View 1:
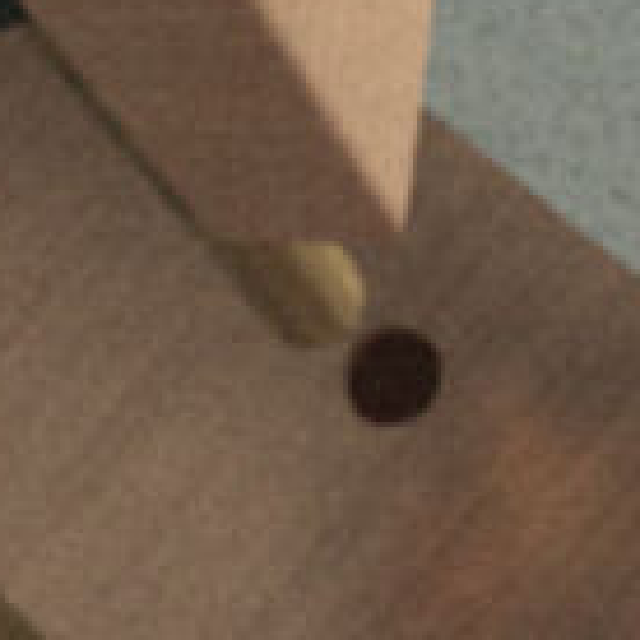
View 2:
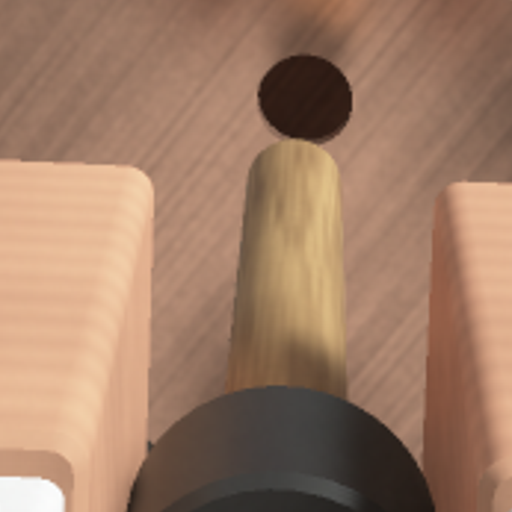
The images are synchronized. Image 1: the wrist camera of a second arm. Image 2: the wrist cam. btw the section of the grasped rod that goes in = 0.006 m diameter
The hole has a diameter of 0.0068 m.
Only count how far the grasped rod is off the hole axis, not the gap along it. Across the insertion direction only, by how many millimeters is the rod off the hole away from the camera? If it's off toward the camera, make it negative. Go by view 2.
+0.6 mm
